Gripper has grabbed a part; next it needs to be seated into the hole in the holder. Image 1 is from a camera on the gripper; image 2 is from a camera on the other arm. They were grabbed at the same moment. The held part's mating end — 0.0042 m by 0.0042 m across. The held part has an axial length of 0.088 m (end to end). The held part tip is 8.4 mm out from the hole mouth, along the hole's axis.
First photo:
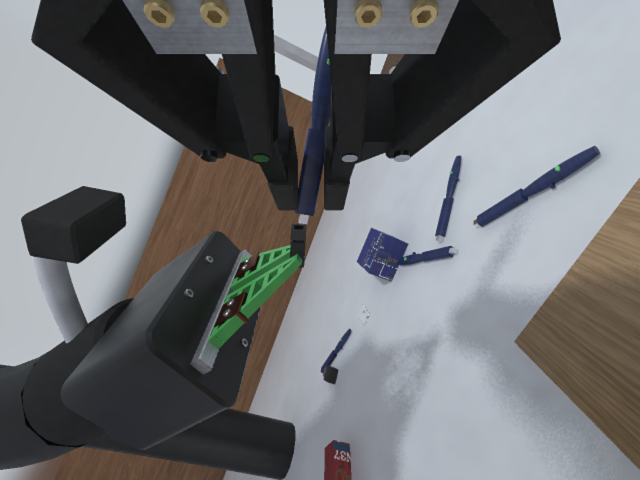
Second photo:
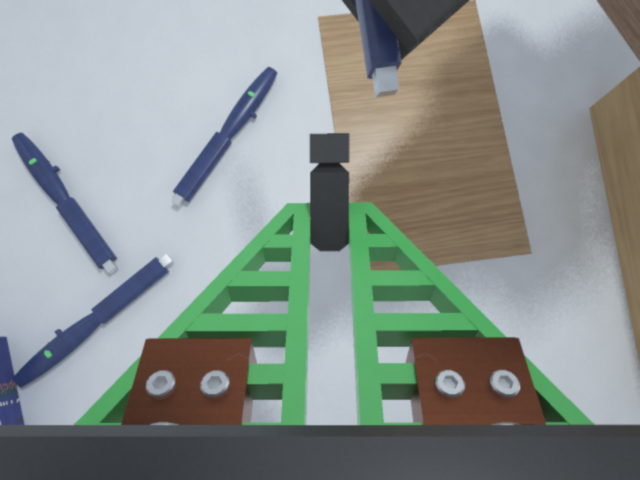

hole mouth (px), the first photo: [298, 227]
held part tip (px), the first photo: [302, 222]
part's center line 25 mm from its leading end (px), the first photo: [311, 170]
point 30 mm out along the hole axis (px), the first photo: [301, 171]
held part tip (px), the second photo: [387, 93]
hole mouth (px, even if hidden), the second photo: [329, 134]
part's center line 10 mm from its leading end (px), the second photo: [379, 45]
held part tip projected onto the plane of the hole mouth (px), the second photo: [386, 134]
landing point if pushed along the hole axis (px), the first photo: [301, 238]
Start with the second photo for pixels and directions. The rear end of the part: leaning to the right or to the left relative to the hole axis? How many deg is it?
9° left
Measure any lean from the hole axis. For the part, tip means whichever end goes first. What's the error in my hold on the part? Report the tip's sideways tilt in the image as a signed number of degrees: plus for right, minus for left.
9°
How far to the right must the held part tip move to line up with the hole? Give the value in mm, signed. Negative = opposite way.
-11.9
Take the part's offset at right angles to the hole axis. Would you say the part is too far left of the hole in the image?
No
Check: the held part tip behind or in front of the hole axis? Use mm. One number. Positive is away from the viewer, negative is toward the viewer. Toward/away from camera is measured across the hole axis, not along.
2.9
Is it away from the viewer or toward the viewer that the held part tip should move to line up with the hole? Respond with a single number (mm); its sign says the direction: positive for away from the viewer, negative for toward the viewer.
-2.9
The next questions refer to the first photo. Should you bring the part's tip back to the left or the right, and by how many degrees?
The right, 7°
